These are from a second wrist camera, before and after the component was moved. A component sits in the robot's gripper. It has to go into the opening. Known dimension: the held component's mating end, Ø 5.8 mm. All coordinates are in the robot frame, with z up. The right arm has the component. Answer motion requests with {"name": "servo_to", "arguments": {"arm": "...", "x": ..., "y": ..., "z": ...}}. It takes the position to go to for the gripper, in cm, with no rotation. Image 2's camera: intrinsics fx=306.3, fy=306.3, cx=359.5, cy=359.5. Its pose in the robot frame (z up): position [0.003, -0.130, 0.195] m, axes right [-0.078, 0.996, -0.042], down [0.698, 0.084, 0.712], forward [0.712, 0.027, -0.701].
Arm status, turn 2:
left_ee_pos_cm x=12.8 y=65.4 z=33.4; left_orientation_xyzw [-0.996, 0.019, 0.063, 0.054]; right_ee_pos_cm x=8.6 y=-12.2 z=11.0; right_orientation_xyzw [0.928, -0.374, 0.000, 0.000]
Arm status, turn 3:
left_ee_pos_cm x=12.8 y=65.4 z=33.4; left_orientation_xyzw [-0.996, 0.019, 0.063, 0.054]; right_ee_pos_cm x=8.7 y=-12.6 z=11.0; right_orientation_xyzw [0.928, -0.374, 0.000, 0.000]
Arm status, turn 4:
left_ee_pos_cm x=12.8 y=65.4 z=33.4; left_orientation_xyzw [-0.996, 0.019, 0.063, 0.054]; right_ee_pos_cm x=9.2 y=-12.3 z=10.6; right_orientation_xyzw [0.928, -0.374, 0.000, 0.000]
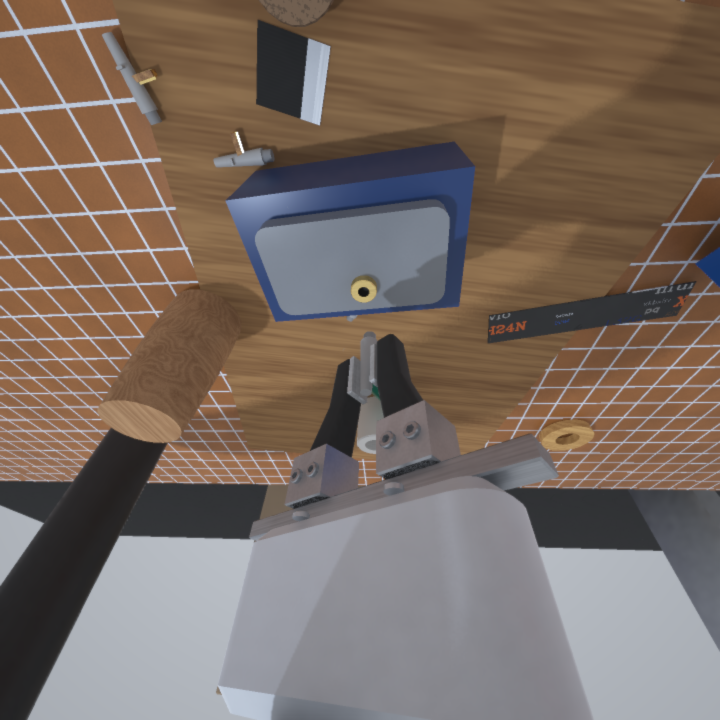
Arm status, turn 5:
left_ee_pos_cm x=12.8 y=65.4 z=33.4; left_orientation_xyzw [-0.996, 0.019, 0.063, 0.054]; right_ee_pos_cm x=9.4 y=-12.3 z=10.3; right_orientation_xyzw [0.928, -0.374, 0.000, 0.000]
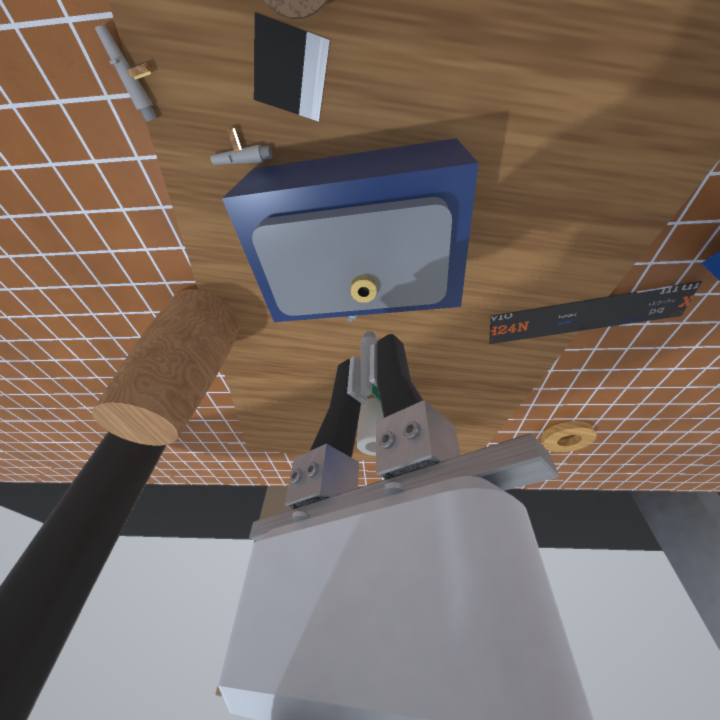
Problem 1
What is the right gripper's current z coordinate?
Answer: 10.3
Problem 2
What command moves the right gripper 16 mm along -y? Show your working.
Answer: Now at x=9.4 y=-12.3 z=10.3
Move by x=0.0 y=-1.6 z=0.0
x: 9.4 + 0.0 = 9.4
y: -12.3 - 1.6 = -13.9
z: 10.3 + 0.0 = 10.3
=> {"name": "servo_to", "arguments": {"arm": "right", "x": 9.4, "y": -13.9, "z": 10.3}}
